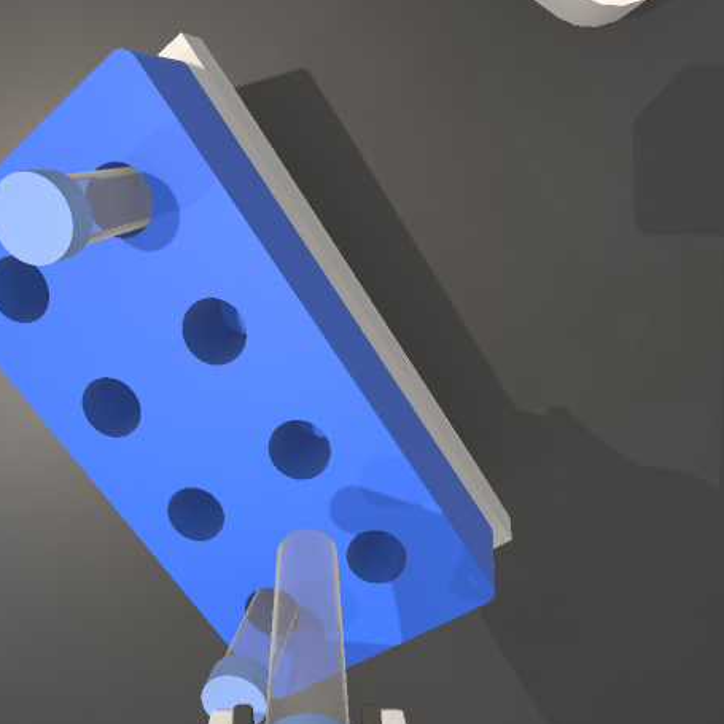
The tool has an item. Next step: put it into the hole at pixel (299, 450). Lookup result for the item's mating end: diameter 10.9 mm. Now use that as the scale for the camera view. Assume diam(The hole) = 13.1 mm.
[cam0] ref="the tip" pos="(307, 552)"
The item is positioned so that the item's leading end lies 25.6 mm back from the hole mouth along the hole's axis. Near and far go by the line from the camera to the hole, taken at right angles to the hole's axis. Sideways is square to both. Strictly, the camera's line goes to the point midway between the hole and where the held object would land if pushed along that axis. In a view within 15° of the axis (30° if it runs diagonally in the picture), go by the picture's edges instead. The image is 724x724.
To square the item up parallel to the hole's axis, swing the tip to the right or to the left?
right
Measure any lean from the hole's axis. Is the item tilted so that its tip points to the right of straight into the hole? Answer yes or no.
no
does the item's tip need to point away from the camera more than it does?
no
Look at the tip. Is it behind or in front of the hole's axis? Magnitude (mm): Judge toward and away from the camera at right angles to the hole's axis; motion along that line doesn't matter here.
behind, 6.1 mm
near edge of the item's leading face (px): (317, 530)
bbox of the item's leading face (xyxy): [280, 528, 334, 575]
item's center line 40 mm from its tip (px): (307, 692)
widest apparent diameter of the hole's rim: 64 px
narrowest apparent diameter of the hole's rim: 58 px
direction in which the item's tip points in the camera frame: [-0.01, -0.47, 0.88]
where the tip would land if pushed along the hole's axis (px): (330, 495)
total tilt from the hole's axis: 11°
